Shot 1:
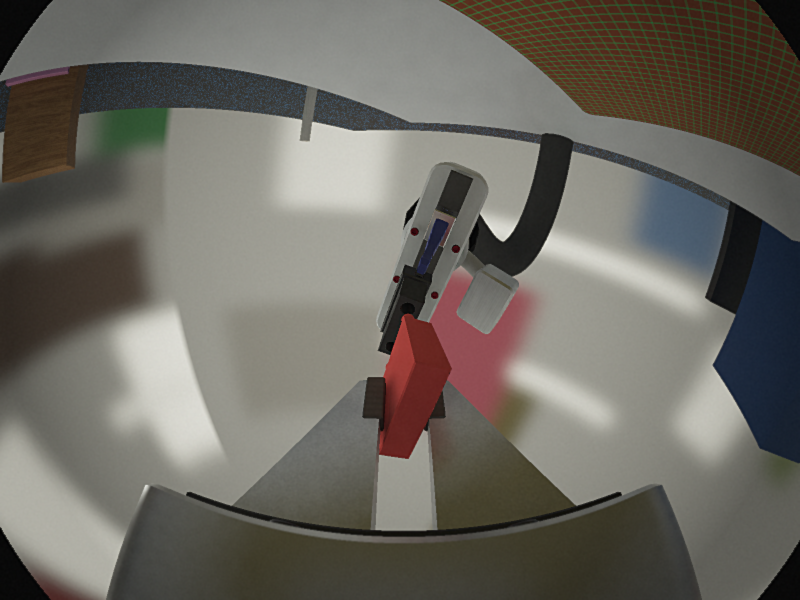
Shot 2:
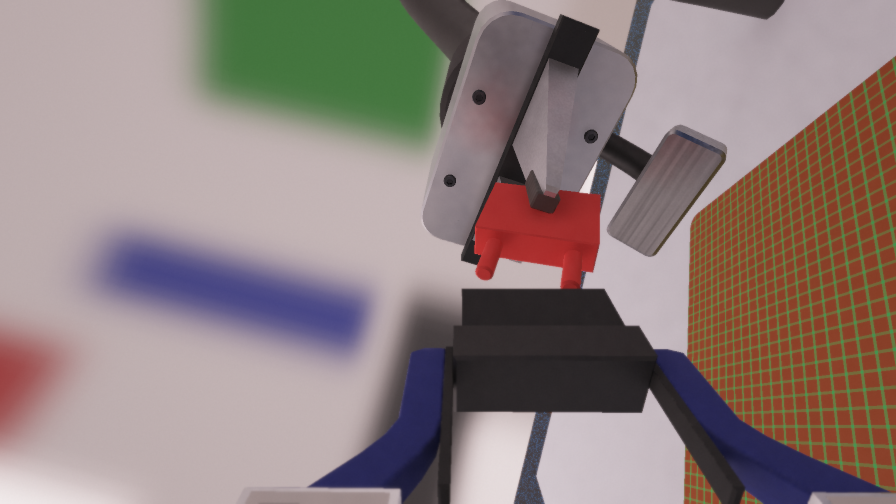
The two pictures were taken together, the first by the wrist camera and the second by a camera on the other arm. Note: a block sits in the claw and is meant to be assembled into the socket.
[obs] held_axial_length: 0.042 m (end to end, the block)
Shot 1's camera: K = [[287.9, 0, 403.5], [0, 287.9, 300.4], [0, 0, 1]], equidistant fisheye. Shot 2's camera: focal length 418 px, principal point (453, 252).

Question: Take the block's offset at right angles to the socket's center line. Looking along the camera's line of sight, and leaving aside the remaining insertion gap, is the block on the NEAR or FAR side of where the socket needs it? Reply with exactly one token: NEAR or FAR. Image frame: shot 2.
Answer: NEAR
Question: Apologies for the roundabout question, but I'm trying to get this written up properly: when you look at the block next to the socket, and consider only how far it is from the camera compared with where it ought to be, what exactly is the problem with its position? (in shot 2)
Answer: It's too close to the camera
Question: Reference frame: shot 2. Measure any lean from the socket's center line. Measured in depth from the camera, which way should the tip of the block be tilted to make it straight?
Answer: Toward the camera
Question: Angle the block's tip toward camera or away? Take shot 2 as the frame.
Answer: toward
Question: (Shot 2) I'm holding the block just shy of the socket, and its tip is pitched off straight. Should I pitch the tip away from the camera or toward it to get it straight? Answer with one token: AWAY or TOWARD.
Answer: TOWARD
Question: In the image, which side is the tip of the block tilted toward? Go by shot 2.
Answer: Left
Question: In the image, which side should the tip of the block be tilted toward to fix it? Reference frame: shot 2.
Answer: Right
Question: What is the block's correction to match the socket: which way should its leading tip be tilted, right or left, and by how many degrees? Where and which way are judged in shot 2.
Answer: Right, 17 degrees
